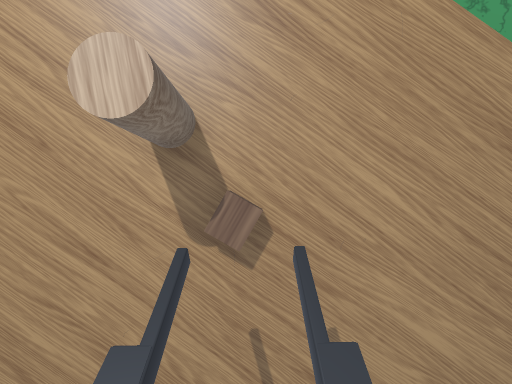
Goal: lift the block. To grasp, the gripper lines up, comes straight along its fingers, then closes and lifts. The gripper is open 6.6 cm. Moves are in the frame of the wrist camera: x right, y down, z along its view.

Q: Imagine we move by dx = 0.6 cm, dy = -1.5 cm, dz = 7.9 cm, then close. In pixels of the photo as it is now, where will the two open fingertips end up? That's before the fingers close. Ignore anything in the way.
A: (218, 217) and (287, 216)

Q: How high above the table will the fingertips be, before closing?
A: 1.6 cm

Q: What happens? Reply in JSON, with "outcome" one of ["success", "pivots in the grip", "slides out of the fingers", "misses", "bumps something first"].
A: {"outcome": "bumps something first"}
